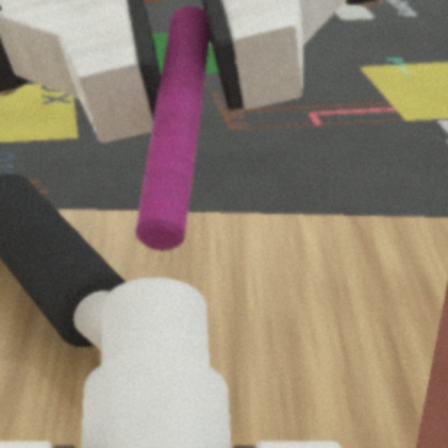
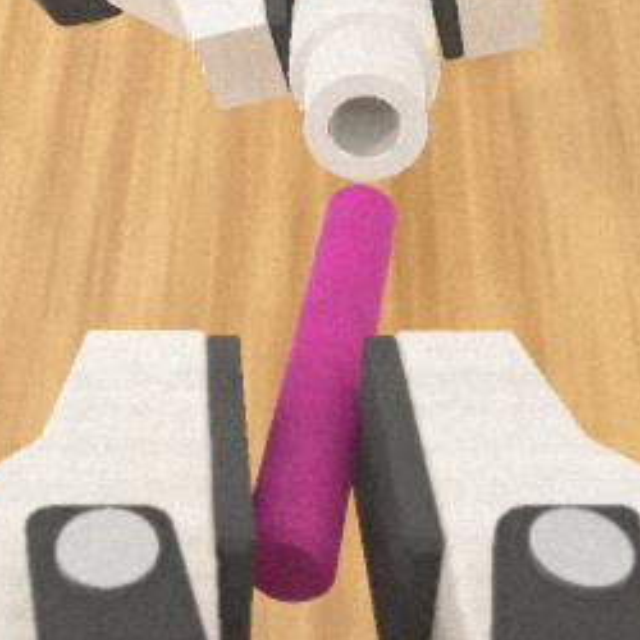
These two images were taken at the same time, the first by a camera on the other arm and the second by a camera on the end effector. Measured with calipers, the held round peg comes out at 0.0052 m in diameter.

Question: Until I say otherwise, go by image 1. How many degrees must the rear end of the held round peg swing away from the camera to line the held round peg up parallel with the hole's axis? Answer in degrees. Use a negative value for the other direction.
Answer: 2
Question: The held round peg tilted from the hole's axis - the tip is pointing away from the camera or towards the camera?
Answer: away
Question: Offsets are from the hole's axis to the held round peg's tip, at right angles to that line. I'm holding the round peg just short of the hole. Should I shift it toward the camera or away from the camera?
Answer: I should shift it toward the camera.
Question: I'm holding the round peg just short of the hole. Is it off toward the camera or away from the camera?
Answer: It's off away from the camera.
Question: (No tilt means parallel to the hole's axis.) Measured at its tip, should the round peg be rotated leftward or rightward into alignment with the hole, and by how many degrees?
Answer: Rightward, 7°
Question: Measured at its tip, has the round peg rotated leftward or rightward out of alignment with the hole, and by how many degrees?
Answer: Leftward, 7°
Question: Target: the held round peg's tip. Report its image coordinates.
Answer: (159, 239)
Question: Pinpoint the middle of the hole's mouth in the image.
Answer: (154, 308)
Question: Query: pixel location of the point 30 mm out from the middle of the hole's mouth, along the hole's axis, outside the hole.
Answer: (153, 97)
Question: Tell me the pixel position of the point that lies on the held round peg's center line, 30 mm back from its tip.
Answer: (187, 47)
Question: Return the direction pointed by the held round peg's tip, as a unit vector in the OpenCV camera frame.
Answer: [-0.18, 0.78, -0.59]
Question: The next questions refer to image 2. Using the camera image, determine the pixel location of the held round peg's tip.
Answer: (362, 211)
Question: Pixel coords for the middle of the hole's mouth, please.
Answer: (365, 128)
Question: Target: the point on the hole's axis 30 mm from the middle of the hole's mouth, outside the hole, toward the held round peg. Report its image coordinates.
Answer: (372, 375)
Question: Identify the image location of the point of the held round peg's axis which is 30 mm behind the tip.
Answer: (300, 501)
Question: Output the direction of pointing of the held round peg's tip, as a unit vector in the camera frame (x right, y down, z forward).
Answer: [0.22, -0.43, 0.87]
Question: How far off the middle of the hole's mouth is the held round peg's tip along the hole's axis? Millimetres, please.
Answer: 10 mm
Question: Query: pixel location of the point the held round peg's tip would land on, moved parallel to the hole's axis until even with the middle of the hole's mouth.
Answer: (360, 144)
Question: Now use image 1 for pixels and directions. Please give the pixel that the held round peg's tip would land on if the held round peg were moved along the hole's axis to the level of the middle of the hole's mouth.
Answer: (160, 316)
